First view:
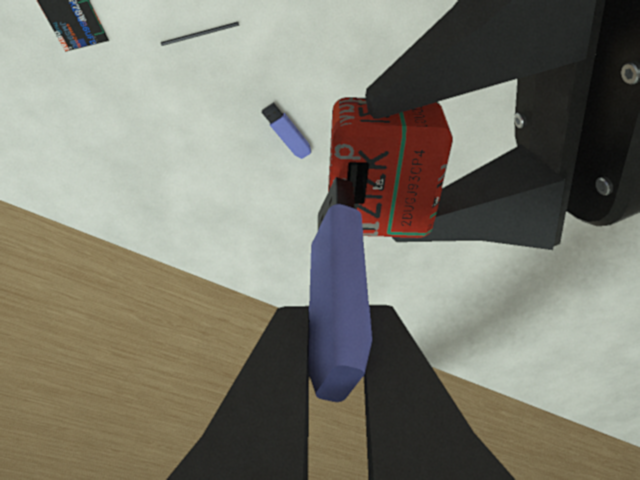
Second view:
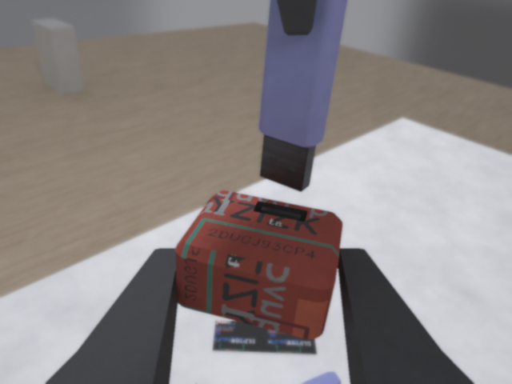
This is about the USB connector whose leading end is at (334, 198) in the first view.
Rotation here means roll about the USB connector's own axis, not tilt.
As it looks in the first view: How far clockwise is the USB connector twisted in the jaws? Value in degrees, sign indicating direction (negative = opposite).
23
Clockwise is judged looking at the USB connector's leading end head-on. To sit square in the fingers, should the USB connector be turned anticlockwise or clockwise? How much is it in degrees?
Clockwise, 23°
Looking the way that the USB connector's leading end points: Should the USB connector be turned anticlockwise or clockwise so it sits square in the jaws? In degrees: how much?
Anticlockwise, 23°
